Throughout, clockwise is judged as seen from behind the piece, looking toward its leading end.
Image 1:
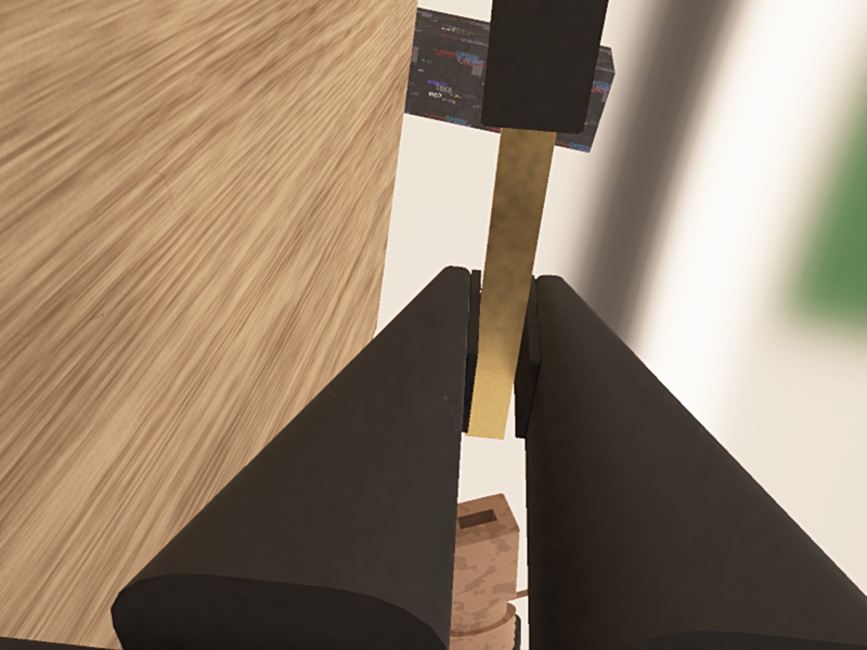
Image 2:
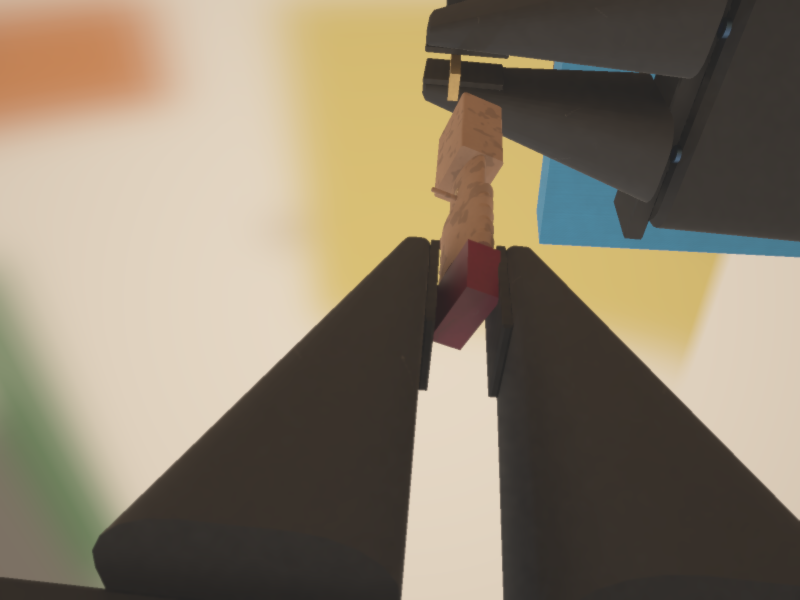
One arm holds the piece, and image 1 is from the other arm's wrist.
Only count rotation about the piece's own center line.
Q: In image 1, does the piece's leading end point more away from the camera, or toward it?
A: Toward
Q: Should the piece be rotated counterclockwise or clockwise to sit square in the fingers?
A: Counterclockwise
